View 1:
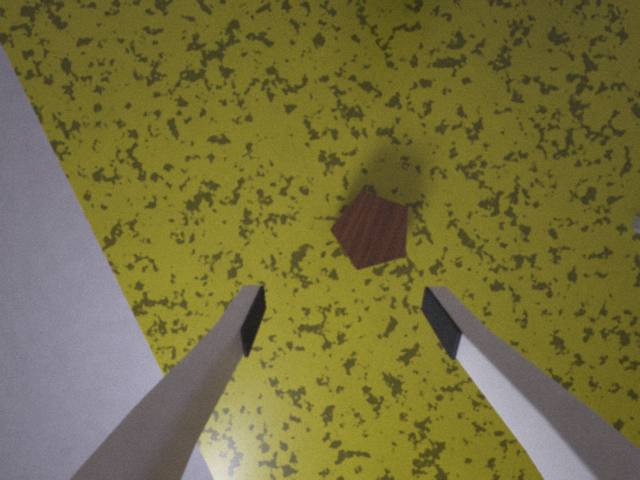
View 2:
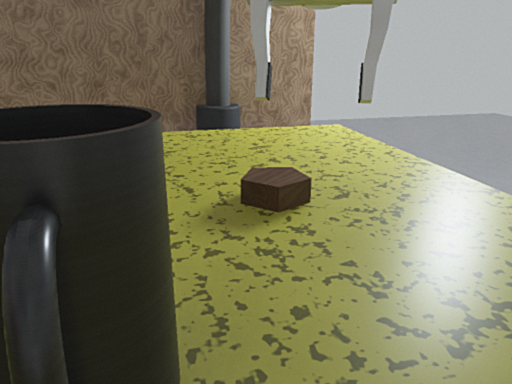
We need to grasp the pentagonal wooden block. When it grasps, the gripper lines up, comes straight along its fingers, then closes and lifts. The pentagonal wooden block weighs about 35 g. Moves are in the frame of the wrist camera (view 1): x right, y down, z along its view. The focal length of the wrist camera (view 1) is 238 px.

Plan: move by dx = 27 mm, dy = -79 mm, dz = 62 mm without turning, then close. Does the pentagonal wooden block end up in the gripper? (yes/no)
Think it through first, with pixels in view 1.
Open fingertips: (317, 176) and (422, 176)
Their height above the table: 22 mm
Way in: clear.
Between the pads: nothing. They close 3 mm to the side of it.
Answer: no

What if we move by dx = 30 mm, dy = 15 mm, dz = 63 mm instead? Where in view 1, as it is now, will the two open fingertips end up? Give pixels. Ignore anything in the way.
(322, 296) and (426, 297)

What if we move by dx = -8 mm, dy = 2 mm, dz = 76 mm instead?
(276, 277) and (373, 277)

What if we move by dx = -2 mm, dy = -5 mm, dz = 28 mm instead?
(272, 279) and (399, 279)

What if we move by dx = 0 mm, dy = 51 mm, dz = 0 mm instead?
(265, 395) and (422, 397)
